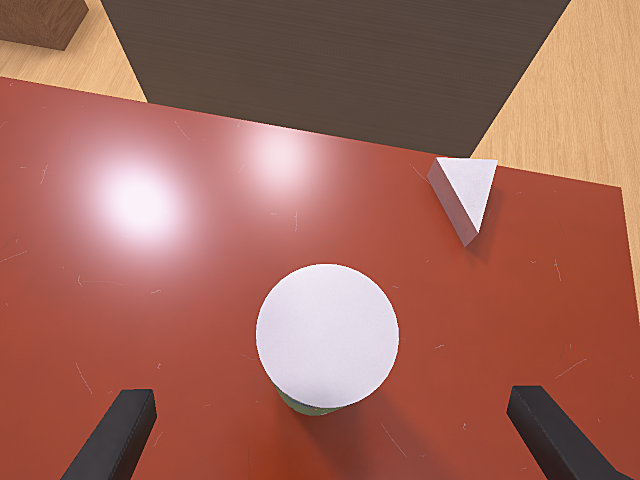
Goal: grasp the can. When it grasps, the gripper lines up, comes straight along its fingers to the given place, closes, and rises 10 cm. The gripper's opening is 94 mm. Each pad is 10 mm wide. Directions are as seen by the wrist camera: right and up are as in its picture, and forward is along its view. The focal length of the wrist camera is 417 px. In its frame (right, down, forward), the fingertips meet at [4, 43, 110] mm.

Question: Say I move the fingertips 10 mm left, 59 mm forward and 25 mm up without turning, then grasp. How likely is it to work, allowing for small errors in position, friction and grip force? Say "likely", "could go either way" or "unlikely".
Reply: could go either way
